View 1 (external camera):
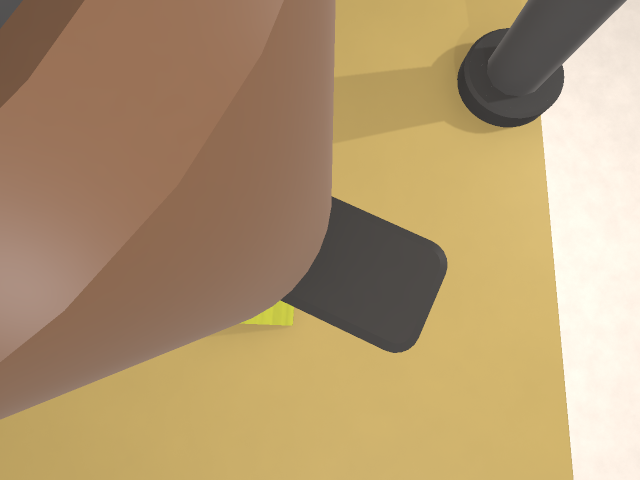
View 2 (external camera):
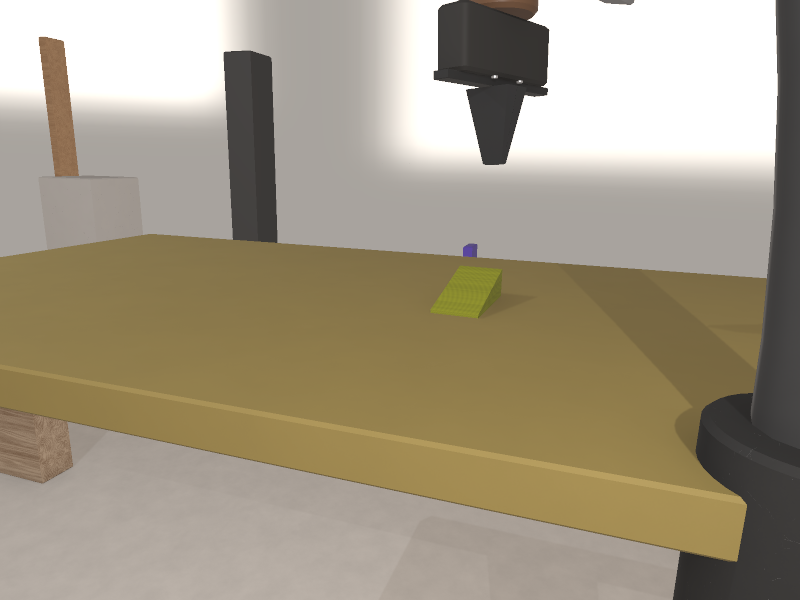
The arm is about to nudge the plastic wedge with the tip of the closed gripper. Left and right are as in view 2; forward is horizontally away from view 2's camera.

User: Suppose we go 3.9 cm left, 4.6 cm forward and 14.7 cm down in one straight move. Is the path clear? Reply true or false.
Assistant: false
